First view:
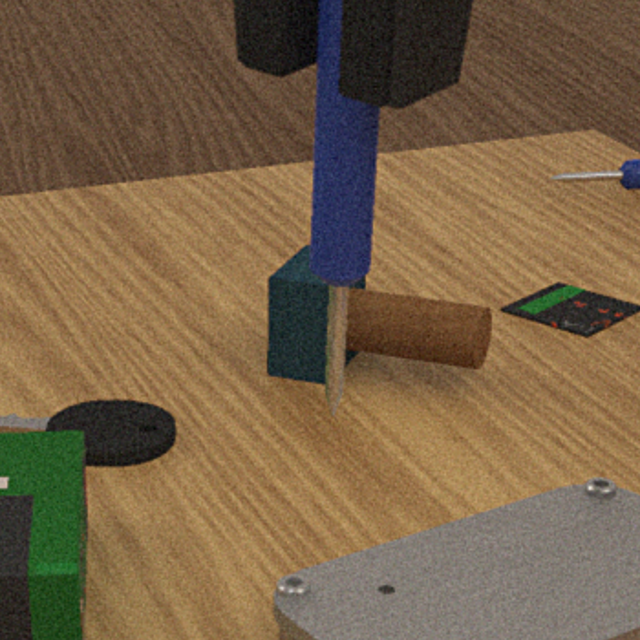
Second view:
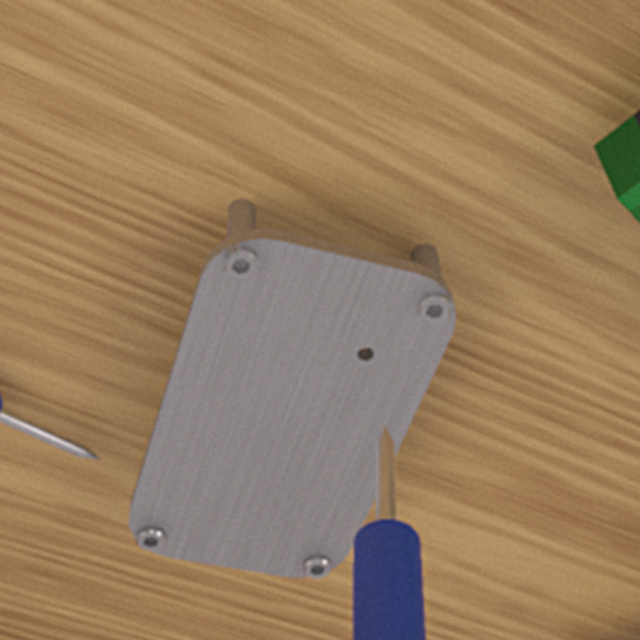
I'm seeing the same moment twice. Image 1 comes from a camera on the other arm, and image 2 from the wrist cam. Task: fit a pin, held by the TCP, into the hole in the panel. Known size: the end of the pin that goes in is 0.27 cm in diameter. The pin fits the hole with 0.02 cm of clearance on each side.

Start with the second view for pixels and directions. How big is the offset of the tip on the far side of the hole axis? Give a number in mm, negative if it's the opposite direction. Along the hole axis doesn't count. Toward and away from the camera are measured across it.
-17

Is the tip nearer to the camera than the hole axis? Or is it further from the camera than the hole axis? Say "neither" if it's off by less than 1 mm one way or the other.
nearer

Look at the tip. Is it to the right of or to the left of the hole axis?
right

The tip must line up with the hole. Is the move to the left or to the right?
left

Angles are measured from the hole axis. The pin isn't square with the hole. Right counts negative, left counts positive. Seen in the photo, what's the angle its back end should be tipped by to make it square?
-3.7°

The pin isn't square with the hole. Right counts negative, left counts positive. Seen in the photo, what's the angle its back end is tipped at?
3.7°

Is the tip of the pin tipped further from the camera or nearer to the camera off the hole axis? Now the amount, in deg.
further, 4.0°

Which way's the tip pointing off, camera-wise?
Away from the camera.

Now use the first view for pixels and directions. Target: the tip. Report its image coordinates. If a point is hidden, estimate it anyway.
(332, 415)

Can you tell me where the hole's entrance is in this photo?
(386, 589)

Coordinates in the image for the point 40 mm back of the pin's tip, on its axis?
(345, 160)

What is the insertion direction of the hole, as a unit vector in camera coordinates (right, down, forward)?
[0.00, 0.85, 0.53]

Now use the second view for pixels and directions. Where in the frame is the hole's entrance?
(365, 354)

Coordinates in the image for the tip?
(384, 426)

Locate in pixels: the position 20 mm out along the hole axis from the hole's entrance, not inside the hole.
(374, 429)

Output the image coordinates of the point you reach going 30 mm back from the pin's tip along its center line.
(387, 576)

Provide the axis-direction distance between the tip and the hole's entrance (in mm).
38 mm

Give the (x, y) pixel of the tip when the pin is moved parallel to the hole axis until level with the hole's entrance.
(366, 277)

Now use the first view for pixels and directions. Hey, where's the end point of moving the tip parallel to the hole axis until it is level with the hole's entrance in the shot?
(326, 629)
